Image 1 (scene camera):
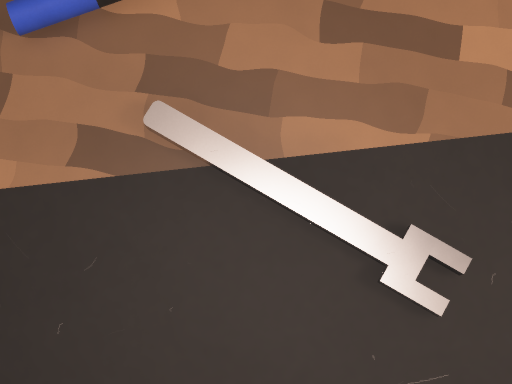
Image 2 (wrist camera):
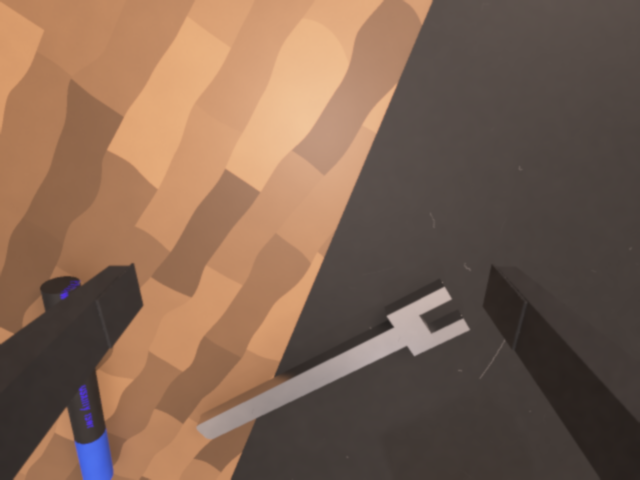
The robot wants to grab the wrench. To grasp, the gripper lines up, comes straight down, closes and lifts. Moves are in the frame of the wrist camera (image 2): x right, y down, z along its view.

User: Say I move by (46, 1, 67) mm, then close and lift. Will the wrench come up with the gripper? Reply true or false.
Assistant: false

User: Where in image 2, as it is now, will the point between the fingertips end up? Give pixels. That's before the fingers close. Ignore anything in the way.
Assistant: (413, 270)

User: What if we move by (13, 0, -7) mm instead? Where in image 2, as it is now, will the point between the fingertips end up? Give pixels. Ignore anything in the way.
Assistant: (360, 288)

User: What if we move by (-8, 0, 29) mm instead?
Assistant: (291, 275)
